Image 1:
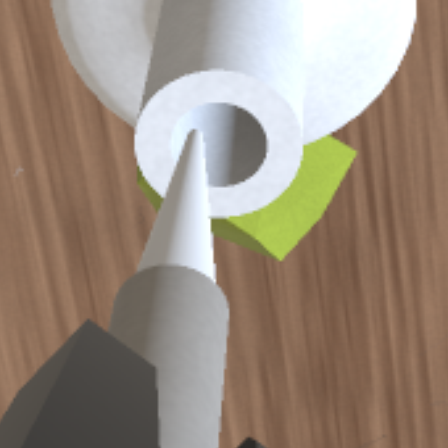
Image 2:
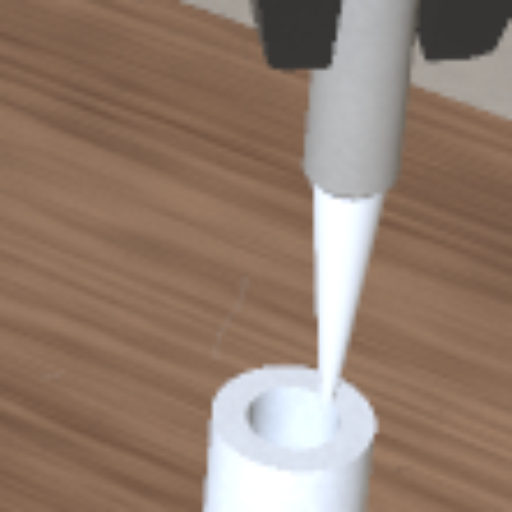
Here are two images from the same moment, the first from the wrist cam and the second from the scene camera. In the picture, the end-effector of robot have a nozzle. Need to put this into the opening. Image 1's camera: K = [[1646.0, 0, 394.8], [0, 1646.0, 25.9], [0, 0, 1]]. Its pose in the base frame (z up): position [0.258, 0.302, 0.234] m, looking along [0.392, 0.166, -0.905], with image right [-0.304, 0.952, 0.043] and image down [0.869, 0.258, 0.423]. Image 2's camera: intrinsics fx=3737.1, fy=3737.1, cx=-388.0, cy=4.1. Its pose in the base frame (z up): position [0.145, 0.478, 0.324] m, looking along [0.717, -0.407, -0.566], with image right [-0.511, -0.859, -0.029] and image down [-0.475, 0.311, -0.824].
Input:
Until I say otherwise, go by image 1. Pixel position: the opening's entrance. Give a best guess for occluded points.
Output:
(219, 145)

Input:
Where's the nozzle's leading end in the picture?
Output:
(195, 135)

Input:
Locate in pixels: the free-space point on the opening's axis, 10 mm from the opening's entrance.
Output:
(211, 210)

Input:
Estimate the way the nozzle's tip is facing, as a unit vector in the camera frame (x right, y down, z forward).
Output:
[-0.04, -0.42, 0.90]

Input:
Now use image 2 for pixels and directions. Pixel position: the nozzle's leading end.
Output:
(327, 399)

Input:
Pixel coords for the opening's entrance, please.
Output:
(293, 418)

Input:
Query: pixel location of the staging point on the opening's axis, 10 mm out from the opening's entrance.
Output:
(302, 325)

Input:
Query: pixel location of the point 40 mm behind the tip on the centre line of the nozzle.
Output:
(368, 2)

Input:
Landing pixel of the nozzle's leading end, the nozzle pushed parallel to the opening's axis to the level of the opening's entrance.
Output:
(325, 418)

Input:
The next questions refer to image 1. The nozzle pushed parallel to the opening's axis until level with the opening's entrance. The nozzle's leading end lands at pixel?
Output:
(197, 123)

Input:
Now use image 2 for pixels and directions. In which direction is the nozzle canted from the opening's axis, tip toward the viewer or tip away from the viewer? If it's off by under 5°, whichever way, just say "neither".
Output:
neither

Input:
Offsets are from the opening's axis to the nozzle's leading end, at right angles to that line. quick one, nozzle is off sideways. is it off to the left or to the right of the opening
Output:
to the right

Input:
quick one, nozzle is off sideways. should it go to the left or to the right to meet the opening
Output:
to the left

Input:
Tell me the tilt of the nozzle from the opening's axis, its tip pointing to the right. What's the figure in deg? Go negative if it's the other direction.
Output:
0
